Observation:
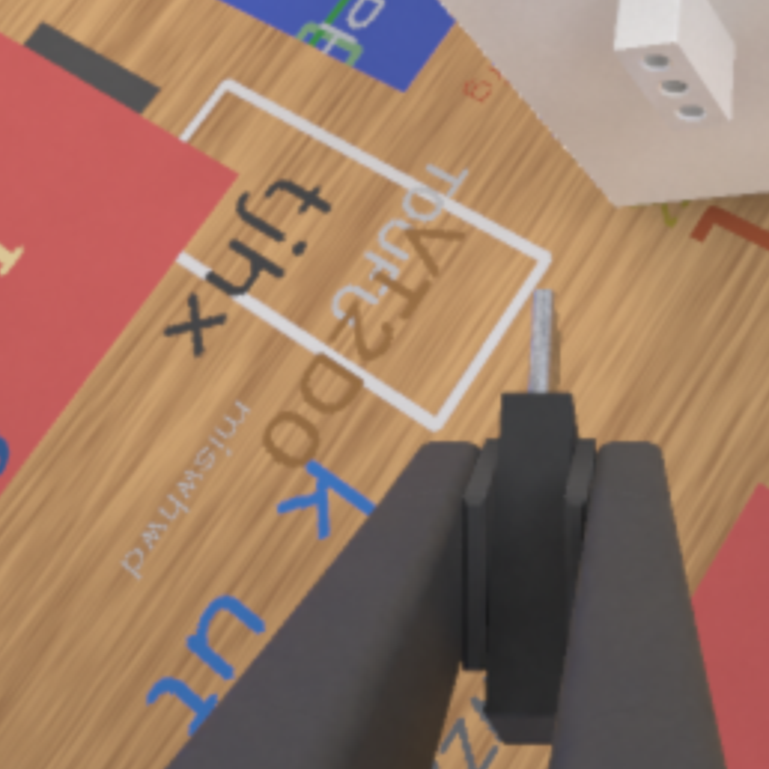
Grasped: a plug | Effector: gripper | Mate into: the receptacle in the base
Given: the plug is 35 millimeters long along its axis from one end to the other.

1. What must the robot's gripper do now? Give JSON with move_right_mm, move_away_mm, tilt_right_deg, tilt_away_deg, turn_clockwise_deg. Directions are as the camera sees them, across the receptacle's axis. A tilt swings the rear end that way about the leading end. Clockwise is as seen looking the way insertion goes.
{"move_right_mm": 10.0, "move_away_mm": -2.5, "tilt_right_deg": -4, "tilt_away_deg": -1, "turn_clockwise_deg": -20}

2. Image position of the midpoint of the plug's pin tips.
[547, 313]

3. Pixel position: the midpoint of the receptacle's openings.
[674, 88]

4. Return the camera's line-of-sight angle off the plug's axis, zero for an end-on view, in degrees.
69

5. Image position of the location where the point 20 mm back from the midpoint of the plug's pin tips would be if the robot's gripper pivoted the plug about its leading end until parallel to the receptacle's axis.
[522, 535]

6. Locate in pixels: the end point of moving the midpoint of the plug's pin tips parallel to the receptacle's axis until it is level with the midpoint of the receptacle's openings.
[572, 92]

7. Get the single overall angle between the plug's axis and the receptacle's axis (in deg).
4
